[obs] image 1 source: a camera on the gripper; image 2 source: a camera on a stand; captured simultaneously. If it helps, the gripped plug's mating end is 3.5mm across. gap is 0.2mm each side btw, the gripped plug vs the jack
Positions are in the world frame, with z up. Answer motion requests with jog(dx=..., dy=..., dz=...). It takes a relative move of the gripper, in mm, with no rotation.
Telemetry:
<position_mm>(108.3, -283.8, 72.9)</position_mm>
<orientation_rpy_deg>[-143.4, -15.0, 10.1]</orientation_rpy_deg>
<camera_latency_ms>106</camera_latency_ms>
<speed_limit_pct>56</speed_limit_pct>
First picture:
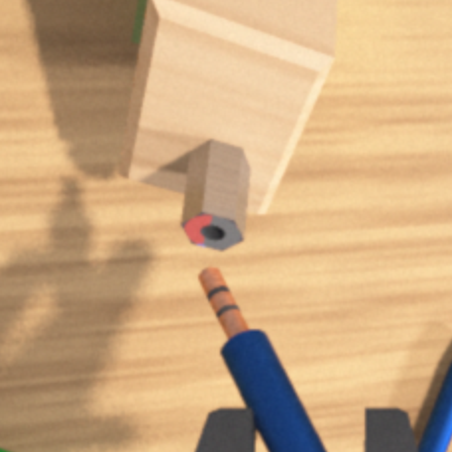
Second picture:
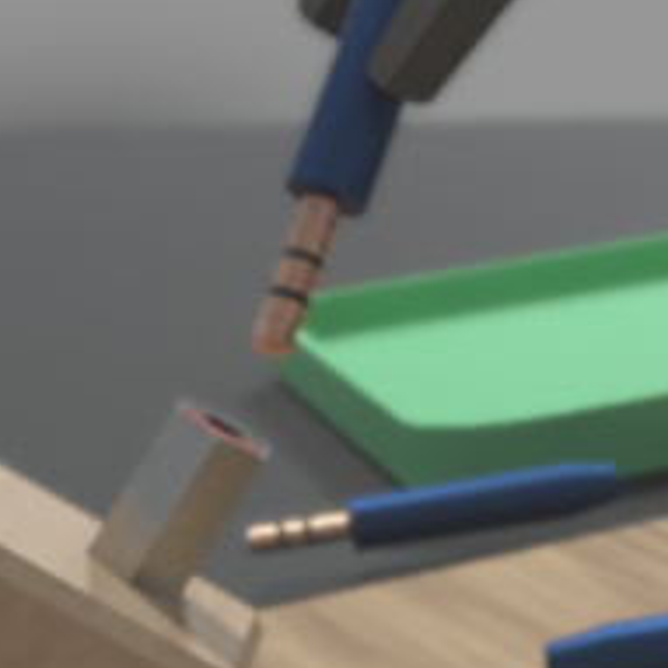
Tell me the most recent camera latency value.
106 ms
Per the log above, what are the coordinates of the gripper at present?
(108.3, -283.8, 72.9)
